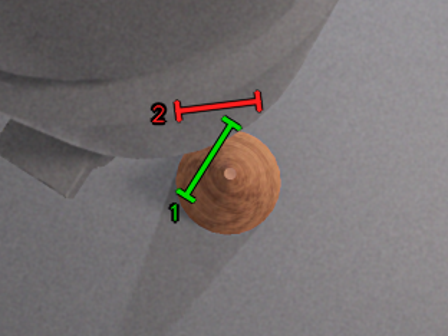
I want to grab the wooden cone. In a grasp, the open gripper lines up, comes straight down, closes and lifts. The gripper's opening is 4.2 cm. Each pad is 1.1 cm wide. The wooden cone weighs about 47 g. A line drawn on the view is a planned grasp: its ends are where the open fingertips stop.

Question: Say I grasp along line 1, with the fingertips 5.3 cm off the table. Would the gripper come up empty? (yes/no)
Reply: yes
